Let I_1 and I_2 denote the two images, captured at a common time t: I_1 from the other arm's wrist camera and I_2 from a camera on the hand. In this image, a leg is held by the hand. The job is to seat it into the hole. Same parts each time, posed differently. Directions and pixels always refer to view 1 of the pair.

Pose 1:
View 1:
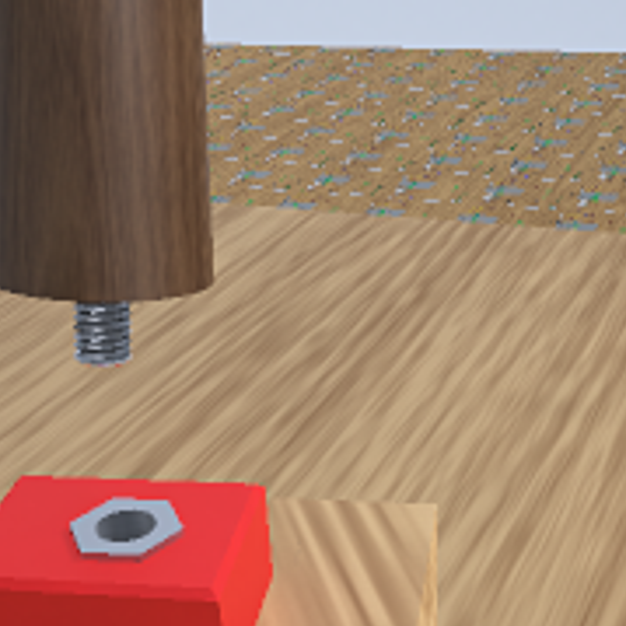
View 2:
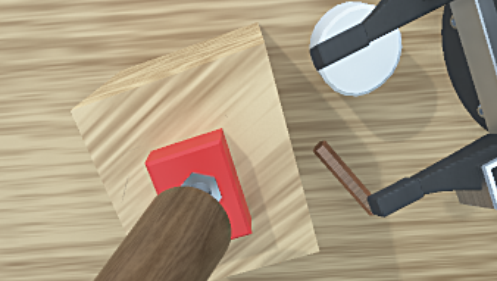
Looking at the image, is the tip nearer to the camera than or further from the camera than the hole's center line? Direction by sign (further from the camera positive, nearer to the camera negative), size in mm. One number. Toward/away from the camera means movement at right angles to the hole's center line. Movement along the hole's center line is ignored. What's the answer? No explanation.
-1.2
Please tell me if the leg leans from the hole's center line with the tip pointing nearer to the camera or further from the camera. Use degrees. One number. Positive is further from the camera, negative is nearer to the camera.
-7
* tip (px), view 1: (103,359)
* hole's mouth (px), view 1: (125,525)

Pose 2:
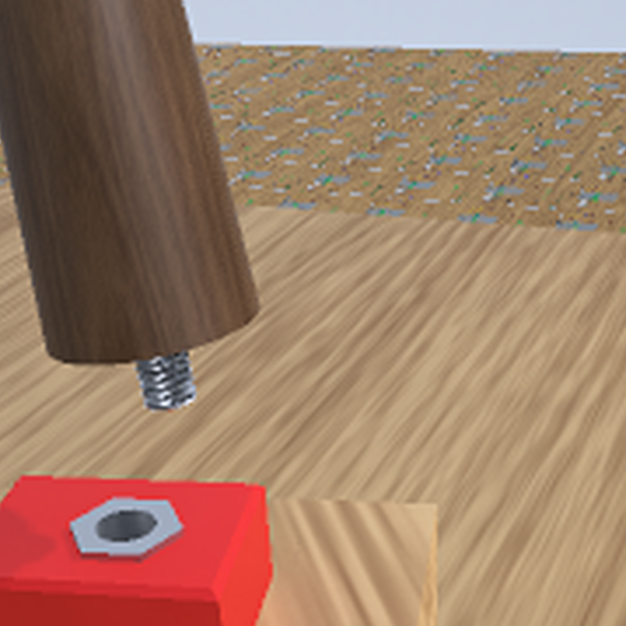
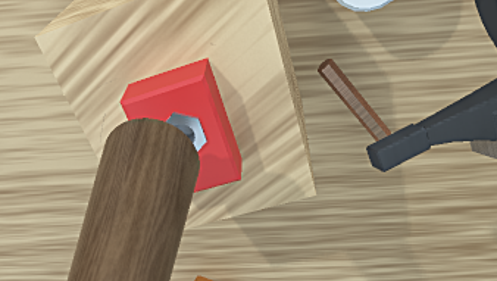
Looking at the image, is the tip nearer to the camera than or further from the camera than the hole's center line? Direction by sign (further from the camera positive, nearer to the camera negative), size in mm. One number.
0.0
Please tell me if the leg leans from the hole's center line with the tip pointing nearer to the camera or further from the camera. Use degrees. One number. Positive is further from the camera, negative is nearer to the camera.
-6
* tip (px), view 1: (171,401)
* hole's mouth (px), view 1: (125,525)

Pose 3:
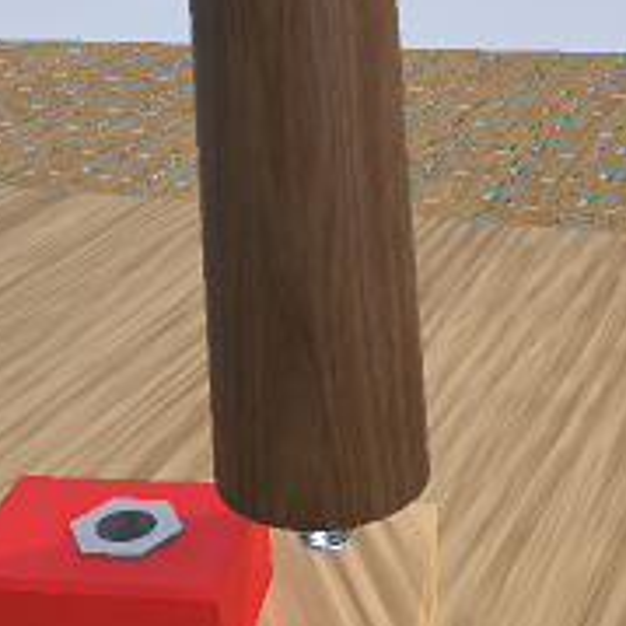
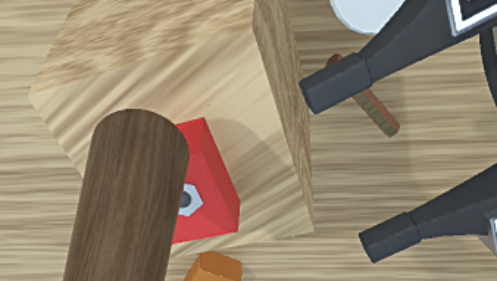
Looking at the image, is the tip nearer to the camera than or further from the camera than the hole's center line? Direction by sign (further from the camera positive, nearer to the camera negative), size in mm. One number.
-10.1
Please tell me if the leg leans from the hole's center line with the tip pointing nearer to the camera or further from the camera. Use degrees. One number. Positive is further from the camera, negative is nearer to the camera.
3
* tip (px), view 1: (325,537)
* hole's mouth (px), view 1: (125,525)
